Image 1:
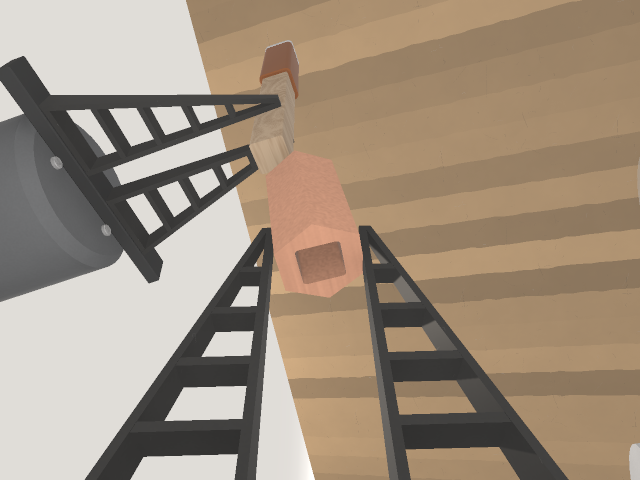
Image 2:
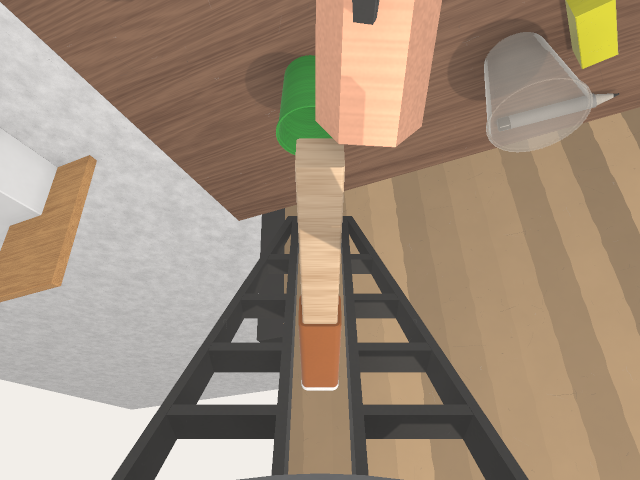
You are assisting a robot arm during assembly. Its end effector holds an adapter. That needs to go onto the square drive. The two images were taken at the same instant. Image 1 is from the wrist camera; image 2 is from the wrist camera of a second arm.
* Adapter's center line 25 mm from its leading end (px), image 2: (376, 24)
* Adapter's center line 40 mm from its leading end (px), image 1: (317, 249)
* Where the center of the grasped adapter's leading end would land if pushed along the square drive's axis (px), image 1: (302, 179)
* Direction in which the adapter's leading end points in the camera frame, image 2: [-0.01, 0.77, 0.64]
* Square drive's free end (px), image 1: (271, 155)
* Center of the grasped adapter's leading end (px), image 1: (302, 184)
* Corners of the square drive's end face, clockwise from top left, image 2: (296, 138), (343, 138), (345, 167), (294, 167)
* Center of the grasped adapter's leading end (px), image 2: (368, 124)
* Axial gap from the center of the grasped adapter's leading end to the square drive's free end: 4 mm
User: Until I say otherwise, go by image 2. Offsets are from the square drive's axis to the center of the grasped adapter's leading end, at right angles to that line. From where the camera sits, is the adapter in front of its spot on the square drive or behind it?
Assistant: behind
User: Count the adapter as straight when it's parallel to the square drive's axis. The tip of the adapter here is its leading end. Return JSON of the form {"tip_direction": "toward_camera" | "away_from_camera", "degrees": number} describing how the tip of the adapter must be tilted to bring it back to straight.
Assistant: {"tip_direction": "away_from_camera", "degrees": 7}
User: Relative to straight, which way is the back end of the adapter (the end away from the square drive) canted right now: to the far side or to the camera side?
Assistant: Far side
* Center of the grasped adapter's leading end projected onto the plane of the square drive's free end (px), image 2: (367, 135)
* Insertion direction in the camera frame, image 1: [-0.03, -0.61, 0.79]
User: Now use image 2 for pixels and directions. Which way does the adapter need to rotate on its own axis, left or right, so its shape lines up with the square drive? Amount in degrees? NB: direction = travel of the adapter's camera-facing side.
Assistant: Right, 6°
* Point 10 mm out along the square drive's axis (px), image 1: (269, 168)
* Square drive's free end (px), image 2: (319, 152)
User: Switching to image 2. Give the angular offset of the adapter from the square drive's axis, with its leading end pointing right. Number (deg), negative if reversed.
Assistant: 0
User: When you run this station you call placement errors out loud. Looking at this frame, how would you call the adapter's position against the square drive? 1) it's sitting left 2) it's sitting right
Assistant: 2
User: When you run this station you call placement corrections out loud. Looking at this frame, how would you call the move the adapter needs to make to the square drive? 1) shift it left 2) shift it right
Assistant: 1
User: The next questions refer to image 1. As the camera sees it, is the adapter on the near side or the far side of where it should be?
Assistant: the far side
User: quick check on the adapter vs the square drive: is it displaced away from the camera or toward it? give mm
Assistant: away from the camera, 9 mm
